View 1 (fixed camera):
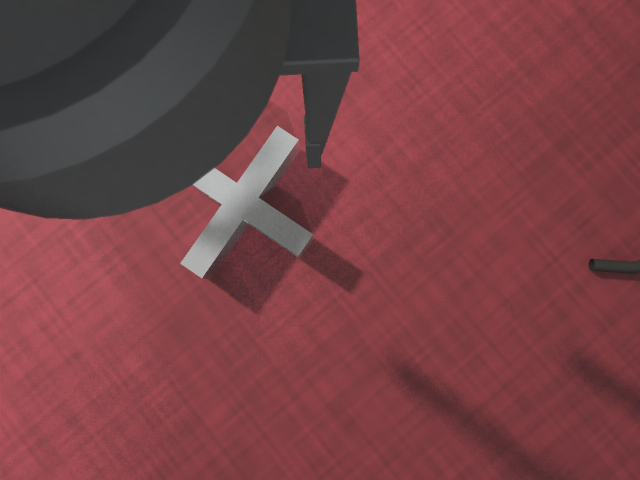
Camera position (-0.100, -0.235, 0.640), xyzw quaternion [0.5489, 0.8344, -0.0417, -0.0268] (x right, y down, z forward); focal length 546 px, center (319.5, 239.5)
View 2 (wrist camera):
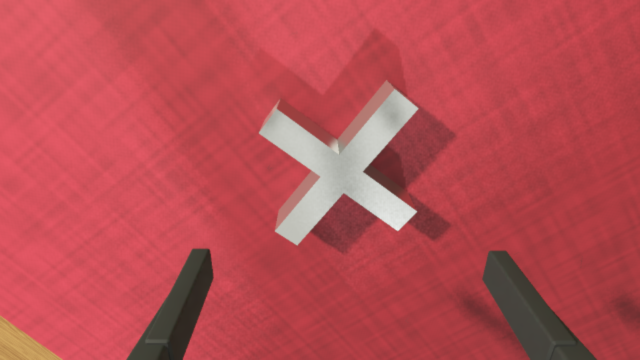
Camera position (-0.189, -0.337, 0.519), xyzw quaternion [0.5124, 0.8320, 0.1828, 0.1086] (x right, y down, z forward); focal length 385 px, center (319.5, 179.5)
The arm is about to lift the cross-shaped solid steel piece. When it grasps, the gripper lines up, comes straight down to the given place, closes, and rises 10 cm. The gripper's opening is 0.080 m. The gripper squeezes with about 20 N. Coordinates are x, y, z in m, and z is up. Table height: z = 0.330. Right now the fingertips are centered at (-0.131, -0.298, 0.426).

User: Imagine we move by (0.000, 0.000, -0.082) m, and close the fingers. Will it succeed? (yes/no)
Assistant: yes
